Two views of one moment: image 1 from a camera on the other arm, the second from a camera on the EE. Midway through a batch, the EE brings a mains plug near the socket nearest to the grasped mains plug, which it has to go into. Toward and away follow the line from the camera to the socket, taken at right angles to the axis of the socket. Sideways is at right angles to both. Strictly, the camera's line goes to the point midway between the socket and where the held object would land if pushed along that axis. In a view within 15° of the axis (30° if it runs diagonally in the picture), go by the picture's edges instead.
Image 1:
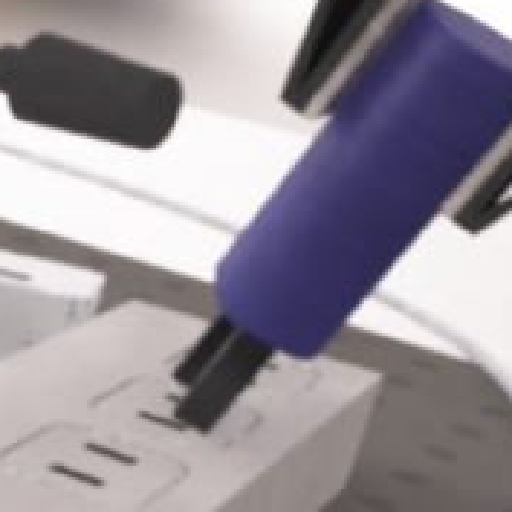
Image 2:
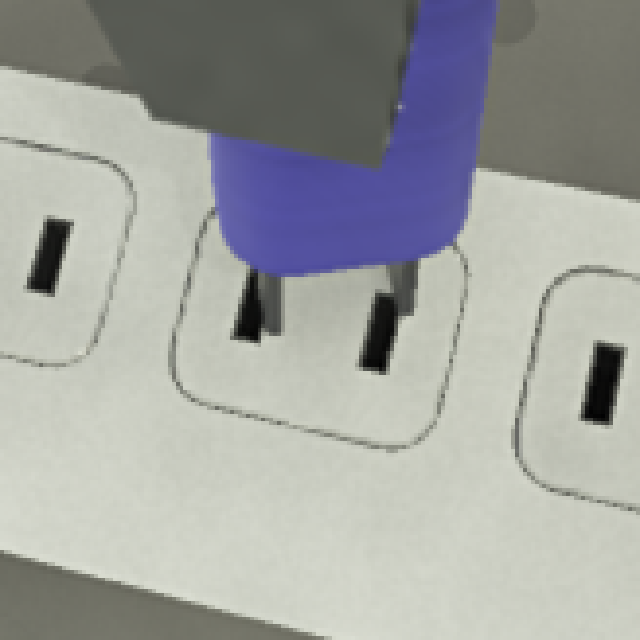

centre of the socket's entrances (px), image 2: (317, 317)
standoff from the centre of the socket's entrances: 2.2 mm
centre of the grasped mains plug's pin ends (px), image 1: (187, 404)
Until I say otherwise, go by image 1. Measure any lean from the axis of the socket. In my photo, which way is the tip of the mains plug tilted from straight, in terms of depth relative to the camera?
Away from the camera
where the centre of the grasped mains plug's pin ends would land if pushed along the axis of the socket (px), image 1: (183, 417)
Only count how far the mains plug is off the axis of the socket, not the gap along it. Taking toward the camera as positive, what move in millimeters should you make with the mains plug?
-1.9 mm
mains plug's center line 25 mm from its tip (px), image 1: (288, 280)
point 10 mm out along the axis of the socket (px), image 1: (193, 353)
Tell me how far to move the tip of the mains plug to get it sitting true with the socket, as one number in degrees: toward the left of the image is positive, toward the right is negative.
-20°
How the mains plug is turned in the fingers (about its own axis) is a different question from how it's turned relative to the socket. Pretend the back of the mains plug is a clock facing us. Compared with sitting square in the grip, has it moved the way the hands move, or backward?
It has moved backward, 25°.
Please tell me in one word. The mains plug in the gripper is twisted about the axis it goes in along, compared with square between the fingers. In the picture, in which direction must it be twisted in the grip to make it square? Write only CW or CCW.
CW
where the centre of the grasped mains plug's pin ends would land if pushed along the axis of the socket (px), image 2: (336, 304)
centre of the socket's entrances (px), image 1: (176, 412)
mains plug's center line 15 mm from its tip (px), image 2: (337, 213)
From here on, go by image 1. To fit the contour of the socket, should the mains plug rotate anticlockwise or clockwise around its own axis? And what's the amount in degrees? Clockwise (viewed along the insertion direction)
25° clockwise
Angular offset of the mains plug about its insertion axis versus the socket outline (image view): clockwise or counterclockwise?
counterclockwise
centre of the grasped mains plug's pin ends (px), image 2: (334, 300)
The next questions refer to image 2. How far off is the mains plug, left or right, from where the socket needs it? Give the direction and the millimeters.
1.9 mm right
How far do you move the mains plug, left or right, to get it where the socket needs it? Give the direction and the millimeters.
1.9 mm left
